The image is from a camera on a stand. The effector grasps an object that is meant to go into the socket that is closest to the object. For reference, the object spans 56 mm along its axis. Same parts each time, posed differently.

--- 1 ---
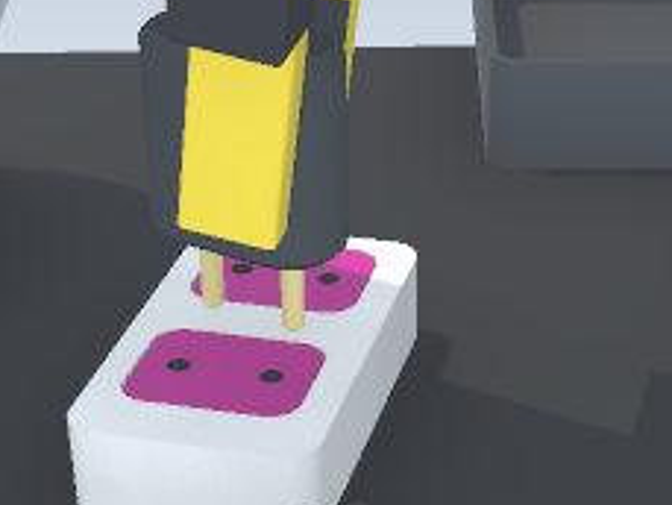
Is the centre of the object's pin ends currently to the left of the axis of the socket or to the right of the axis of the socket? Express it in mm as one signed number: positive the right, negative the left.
+6.2
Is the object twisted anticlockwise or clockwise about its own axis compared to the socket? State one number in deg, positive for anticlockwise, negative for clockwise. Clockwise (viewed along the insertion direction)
-18
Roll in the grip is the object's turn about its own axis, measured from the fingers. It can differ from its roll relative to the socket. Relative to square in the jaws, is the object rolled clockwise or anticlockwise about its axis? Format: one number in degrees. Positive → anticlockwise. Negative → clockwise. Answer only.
-18
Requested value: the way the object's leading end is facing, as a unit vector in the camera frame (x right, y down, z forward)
[-0.02, 0.82, 0.57]

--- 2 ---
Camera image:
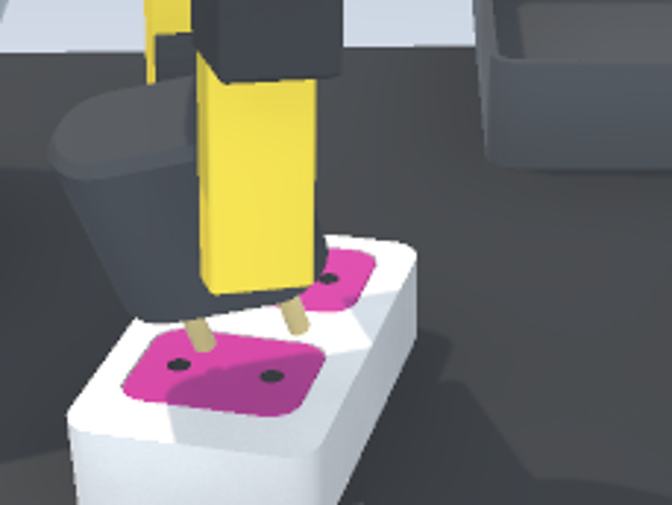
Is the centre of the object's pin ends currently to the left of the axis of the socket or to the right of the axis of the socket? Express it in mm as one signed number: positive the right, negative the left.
+5.8
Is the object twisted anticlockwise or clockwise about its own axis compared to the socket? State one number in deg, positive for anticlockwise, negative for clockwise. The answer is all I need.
+13
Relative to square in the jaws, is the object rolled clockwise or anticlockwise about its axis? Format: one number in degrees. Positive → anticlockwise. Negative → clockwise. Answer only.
-22
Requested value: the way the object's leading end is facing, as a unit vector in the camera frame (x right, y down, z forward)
[0.21, 0.58, 0.79]

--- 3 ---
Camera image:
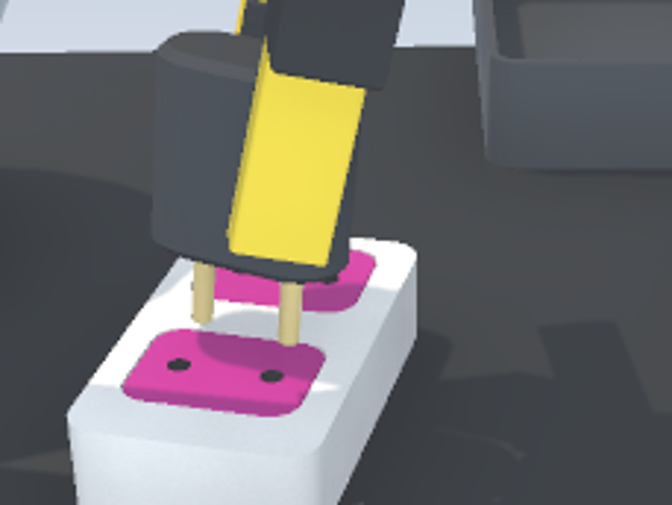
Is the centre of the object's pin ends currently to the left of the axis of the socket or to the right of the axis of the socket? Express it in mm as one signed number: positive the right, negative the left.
+4.4
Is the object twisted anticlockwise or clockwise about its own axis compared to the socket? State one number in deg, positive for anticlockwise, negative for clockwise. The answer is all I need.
-8
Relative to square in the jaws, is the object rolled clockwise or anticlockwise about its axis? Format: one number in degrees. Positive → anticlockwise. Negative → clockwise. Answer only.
-29
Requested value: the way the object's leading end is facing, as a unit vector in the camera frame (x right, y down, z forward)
[-0.11, 0.85, 0.51]

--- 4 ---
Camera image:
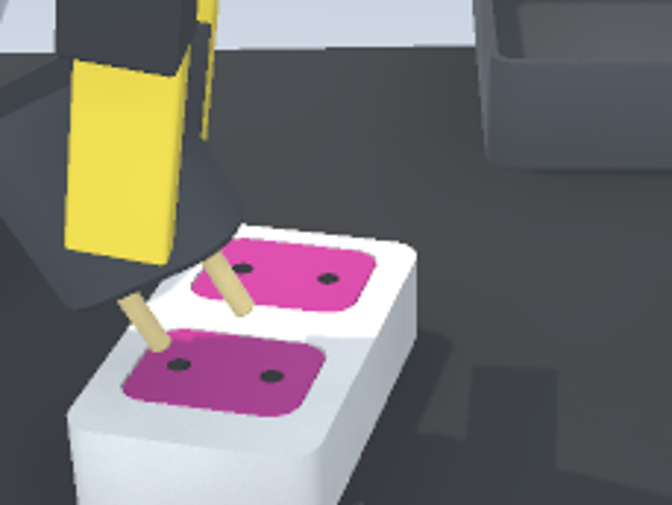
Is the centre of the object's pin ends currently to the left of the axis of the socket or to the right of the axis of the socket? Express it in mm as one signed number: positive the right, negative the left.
-3.4
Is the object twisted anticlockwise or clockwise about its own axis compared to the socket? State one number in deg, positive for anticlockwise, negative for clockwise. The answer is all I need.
+9
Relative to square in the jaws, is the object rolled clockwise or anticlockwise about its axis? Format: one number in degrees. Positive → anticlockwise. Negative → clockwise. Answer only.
0
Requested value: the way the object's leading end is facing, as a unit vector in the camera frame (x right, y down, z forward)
[0.45, 0.71, 0.54]
